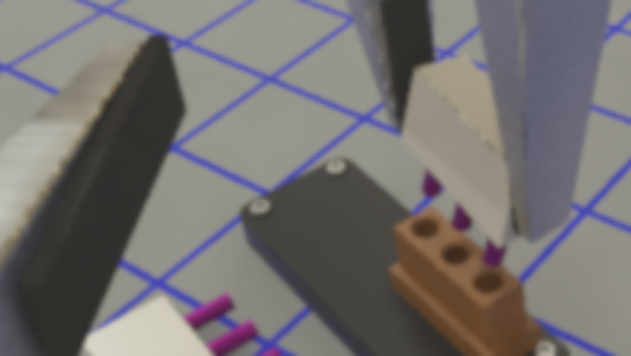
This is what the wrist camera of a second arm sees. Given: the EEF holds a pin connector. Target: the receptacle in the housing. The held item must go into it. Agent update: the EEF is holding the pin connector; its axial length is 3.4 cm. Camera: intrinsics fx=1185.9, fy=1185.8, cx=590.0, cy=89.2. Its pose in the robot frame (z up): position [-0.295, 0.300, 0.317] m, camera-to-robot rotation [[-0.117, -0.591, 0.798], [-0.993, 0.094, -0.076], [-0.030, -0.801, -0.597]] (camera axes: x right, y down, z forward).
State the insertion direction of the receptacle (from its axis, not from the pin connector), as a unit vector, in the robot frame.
[0.00, 0.00, -1.00]
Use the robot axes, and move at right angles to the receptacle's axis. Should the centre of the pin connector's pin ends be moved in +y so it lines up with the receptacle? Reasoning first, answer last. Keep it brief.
Move right ≈ -2.0 mm, along [0.06, -1.00, 0.00]
Move away from the camera ≈ -1.1 mm, along [1.00, 0.06, 0.00]
y: -2.0 × -1.0 + -1.1 × 0.06 = 1.9 mm
Final answer: Yes
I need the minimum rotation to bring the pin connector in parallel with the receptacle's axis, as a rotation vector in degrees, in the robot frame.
[-16, 3, 0]
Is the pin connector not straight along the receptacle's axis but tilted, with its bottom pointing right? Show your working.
Bottom at (461, 224)
30 mm back along its center line: (486, 124)
If it were straight, that would be at (447, 119)
The difference has a component of 38.0 px right
At about 4.78 px/mm, that's 38.0 / 4.78 = 7.9 mm
Its back end leans asin(7.9 / 30) = 15° that way, so its bottom points left
Final answer: No
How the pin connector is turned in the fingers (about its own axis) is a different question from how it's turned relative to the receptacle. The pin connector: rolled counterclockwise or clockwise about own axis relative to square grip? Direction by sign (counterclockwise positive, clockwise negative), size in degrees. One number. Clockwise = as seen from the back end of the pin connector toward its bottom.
1
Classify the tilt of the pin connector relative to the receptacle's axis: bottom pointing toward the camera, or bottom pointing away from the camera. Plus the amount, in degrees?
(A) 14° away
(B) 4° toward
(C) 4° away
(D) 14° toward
C
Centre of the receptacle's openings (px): (456, 253)
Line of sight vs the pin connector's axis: 46°
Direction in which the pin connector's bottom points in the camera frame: [-0.24, 0.77, 0.59]
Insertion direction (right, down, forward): [0.03, 0.80, 0.60]
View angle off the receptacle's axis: 46°
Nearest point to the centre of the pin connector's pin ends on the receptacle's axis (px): (453, 228)
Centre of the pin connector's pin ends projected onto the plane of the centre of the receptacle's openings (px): (464, 248)
